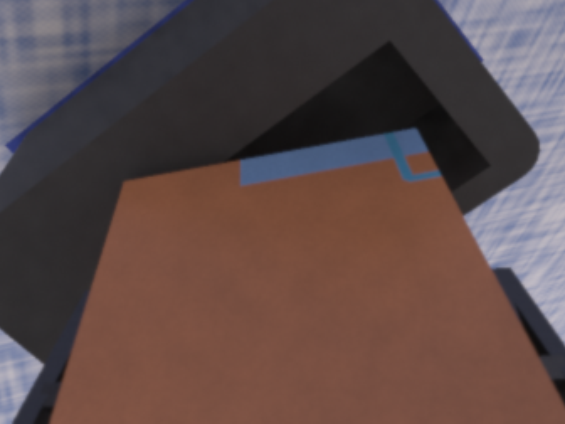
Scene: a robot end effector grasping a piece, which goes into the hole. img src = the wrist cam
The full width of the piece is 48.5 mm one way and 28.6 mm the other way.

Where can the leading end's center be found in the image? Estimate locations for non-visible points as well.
[284, 226]
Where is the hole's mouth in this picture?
[323, 188]
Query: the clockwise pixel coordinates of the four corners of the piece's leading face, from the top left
[128, 181], [412, 130], [429, 267], [166, 315]
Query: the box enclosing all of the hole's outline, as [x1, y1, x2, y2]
[156, 40, 491, 316]
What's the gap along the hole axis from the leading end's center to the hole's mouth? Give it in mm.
2.6 mm
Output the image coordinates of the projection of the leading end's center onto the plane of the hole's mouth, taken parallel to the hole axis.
[284, 217]
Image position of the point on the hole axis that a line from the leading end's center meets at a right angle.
[324, 197]
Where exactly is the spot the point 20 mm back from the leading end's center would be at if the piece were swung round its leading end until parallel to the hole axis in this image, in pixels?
[289, 313]
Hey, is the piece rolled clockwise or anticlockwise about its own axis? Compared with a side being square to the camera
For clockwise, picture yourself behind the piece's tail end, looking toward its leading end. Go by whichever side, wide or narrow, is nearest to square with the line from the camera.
anticlockwise
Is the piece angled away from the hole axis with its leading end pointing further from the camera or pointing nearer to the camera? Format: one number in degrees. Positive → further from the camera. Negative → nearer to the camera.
+1.2
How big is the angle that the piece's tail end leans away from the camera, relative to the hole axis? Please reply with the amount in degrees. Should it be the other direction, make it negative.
-1.2
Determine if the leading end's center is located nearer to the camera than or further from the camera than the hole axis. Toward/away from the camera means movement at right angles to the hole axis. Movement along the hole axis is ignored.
further
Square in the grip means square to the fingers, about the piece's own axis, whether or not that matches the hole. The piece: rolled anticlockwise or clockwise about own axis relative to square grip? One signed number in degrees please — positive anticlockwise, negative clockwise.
+6.7
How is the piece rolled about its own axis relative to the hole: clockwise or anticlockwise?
clockwise
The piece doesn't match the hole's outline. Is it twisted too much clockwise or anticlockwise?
clockwise
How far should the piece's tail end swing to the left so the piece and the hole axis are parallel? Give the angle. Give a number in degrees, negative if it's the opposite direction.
+1.7
